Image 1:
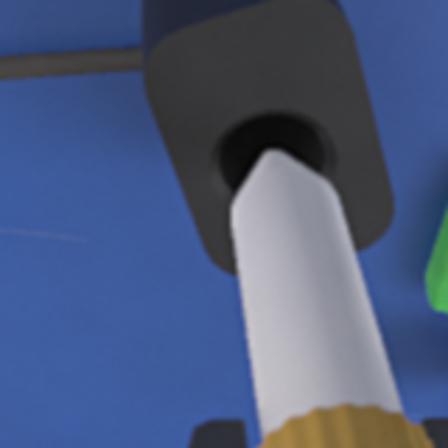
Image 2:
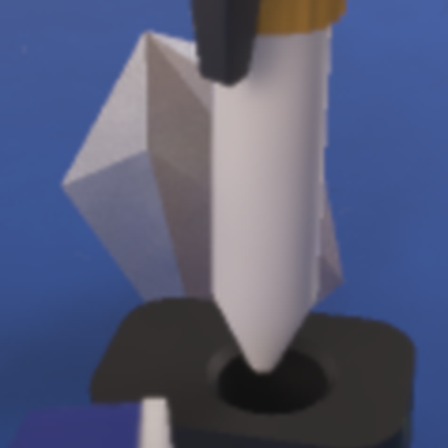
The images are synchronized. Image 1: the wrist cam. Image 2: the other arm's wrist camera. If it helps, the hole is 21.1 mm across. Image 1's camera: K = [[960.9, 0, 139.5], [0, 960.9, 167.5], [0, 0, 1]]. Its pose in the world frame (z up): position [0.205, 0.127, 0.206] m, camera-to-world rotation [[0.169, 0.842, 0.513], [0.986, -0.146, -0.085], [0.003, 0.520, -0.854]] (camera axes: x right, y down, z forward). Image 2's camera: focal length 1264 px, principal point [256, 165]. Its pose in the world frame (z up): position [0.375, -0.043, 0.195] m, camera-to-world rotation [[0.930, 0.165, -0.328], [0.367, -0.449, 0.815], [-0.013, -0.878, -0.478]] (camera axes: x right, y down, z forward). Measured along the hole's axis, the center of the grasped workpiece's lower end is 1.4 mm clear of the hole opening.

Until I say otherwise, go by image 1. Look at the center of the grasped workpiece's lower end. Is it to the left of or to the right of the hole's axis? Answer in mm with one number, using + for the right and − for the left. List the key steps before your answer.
Tip at [273, 161], hole at [272, 165]
Gap along the axis ≈ 1.4 mm
Pushed straight in, it lands at [272, 157]
Its miss has a component of 2.0 px to the right
Scale that way ≈ 5.16 px/mm
Offset = 2.0 / 5.16 = 0.4 mm
Answer: 0.4
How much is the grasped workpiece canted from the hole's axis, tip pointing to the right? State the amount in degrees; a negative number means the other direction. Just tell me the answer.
1
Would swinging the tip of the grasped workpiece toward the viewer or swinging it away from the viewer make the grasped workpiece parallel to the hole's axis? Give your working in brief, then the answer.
Tip at [273, 161]
50 mm back along its center line: [313, 342]
If it were straight, that would be at [314, 333]
The difference has a component of 8.9 px away from the viewer
At about 5.04 px/mm, that's 8.9 / 5.04 = 1.8 mm
Its tail end leans asin(1.8 / 50) = 2° that way, so its tip points toward the viewer
Answer: away
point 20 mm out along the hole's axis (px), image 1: [286, 223]
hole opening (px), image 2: [272, 372]
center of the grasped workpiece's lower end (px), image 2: [263, 363]
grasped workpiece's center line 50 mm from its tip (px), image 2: [269, 132]
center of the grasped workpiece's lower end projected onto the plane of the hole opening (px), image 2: [263, 369]
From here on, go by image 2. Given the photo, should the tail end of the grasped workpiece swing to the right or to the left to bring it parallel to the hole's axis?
left
